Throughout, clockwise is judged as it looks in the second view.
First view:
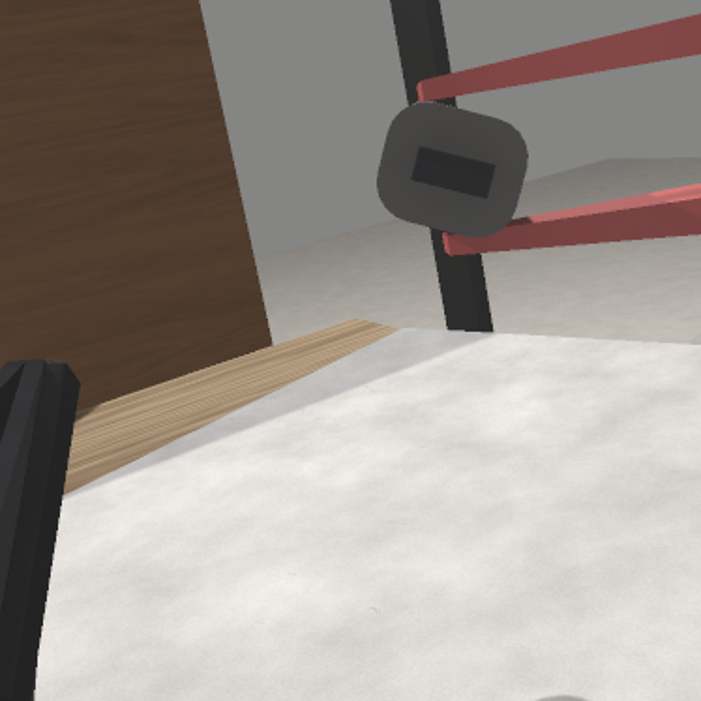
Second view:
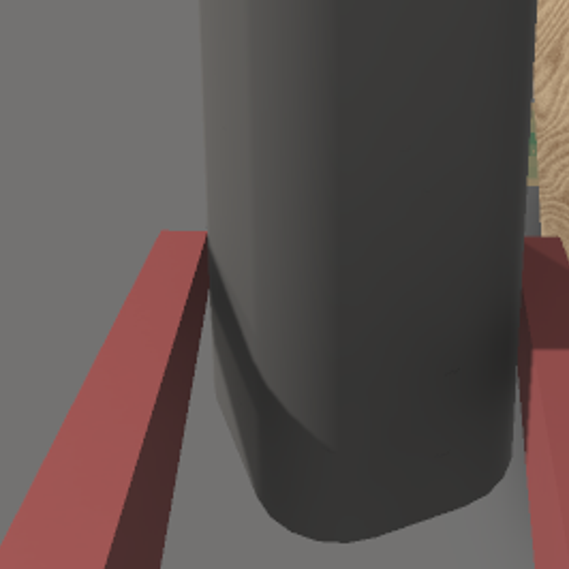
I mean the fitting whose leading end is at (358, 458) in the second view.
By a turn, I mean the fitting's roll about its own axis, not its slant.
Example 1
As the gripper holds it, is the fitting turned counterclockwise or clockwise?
Counterclockwise
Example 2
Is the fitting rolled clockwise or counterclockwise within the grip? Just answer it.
Counterclockwise
